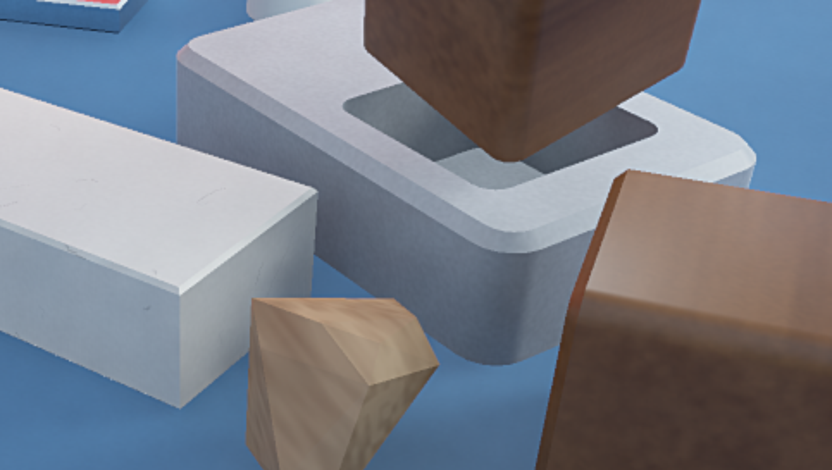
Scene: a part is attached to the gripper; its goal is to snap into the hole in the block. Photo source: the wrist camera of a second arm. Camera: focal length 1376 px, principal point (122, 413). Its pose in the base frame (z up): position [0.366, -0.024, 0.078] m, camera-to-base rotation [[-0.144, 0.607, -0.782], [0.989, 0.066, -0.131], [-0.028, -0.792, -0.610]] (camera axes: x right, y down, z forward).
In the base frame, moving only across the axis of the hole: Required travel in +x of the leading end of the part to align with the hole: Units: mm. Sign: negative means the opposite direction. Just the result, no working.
0.1

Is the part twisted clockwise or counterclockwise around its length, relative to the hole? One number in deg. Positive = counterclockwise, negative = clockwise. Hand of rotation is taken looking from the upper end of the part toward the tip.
-1

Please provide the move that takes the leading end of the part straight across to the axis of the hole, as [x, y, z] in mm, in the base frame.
[0.1, -1.8, 0.0]

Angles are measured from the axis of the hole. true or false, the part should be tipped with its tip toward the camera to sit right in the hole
true

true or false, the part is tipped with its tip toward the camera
false

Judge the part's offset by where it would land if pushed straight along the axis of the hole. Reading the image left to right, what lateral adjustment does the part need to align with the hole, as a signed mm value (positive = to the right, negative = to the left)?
-1.7 mm

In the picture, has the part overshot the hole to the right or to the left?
It has overshot to the right.

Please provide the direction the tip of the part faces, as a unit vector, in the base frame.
[-0.31, 0.06, -0.95]

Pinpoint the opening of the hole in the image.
(496, 116)

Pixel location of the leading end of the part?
(519, 58)

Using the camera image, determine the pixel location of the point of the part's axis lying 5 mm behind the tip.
(523, 28)

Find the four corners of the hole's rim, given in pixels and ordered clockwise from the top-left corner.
(332, 104), (501, 51), (669, 130), (491, 194)

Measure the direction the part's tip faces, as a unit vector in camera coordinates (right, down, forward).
[0.13, 0.57, 0.81]

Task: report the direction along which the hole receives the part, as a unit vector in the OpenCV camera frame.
[0.03, 0.79, 0.61]

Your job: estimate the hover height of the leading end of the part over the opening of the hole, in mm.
8.4

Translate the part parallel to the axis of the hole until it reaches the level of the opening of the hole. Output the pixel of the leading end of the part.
(509, 117)
